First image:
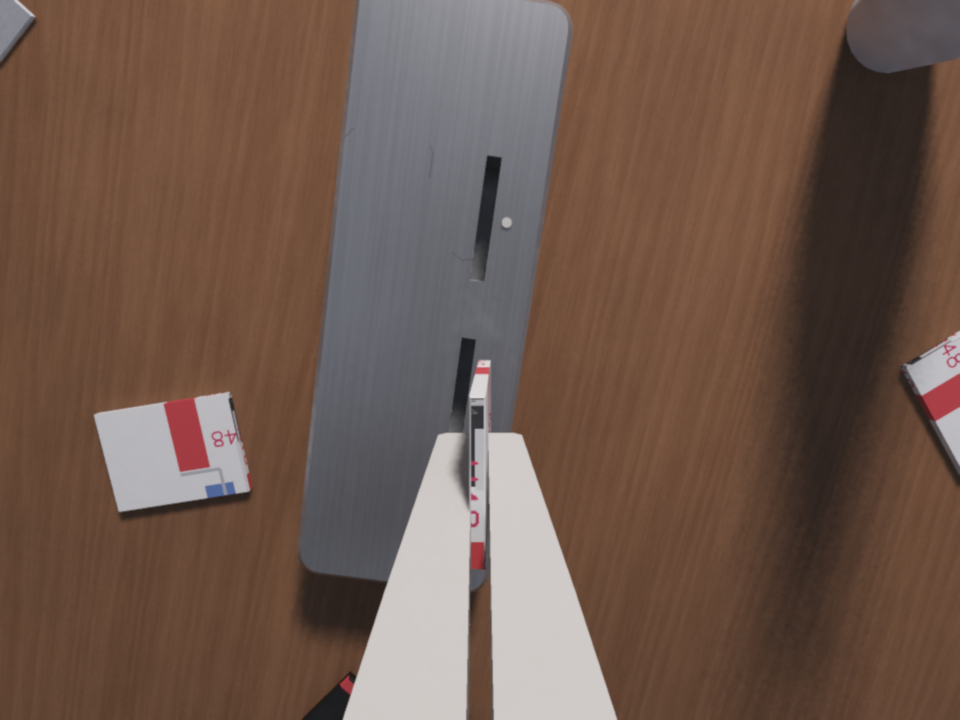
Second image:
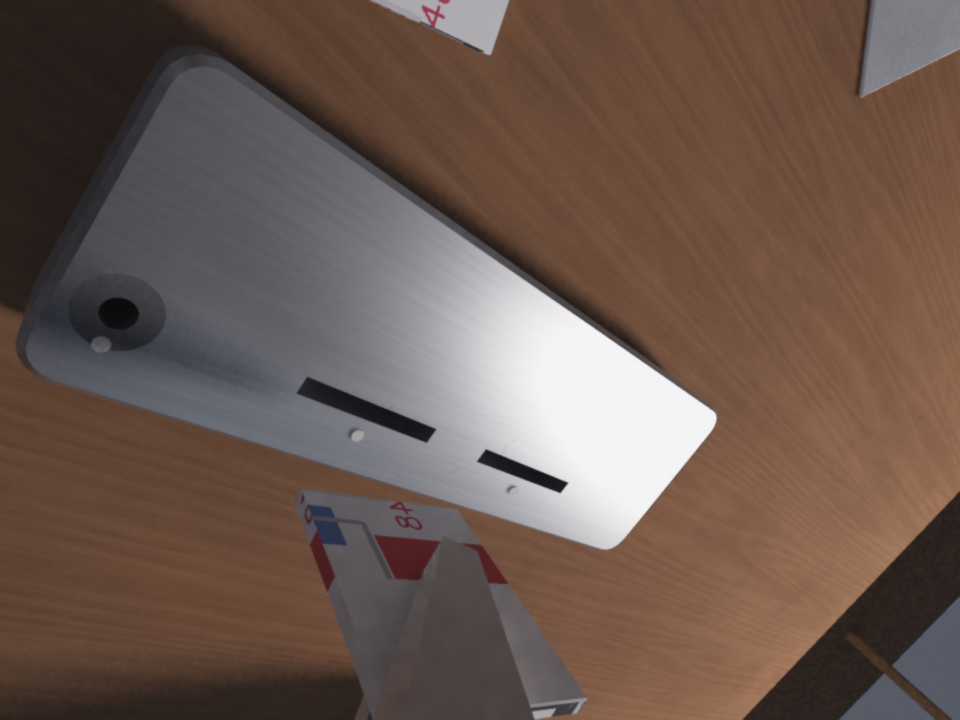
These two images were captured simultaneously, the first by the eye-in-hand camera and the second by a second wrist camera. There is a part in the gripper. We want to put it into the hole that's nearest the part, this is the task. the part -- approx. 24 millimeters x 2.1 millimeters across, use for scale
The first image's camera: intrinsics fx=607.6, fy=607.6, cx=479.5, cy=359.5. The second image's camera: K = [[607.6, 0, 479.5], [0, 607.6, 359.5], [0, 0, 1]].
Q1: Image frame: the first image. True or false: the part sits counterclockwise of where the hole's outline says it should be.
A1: True.

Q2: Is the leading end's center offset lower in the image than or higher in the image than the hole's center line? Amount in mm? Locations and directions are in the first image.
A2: lower, 2 mm

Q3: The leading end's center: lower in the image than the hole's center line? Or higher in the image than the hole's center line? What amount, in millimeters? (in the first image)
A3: lower, 2 mm

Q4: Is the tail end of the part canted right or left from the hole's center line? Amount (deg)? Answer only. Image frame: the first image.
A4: left, 2.6°

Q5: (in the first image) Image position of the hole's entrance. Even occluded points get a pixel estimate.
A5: x=460, y=396

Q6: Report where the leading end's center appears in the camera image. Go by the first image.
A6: x=484, y=424

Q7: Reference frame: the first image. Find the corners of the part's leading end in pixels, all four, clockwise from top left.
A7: x=478, y=360, x=490, y=360, x=490, y=487, x=478, y=487

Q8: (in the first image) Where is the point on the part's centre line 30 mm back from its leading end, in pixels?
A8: x=478, y=480

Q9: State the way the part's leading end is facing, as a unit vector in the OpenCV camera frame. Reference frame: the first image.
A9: [0.04, -0.15, 0.99]

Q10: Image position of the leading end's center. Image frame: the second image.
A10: x=382, y=505

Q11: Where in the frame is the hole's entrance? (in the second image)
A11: x=372, y=412

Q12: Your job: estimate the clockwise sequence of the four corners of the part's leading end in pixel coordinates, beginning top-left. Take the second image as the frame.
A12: x=300, y=487, x=456, y=508, x=450, y=520, x=294, y=501

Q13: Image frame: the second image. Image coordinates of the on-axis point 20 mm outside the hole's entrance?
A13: x=419, y=495

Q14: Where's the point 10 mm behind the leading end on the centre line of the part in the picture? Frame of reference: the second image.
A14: x=409, y=556

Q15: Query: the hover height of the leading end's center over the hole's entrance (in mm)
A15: 16 mm

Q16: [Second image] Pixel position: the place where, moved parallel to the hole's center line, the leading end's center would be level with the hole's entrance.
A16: x=348, y=435

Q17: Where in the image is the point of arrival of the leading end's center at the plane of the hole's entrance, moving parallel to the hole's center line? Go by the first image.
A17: x=483, y=405
